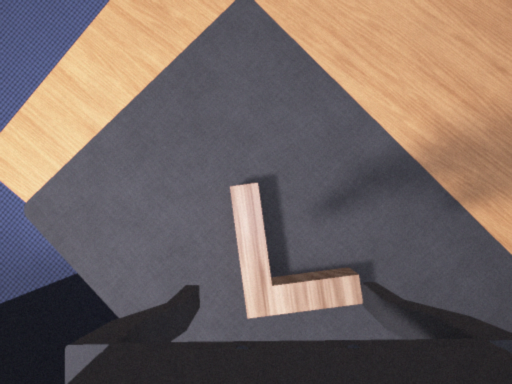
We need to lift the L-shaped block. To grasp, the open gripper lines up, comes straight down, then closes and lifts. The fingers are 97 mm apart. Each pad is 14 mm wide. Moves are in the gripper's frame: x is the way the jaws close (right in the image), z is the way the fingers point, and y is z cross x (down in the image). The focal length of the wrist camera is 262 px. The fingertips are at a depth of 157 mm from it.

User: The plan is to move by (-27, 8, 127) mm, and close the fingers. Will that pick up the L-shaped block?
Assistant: Yes

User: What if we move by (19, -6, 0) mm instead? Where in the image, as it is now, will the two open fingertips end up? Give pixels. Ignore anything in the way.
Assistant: (231, 286) and (394, 284)

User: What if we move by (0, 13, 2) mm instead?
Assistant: (200, 317) and (361, 315)

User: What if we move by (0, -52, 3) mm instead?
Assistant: (199, 210) and (357, 207)

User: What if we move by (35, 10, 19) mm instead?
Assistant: (258, 300) and (404, 298)
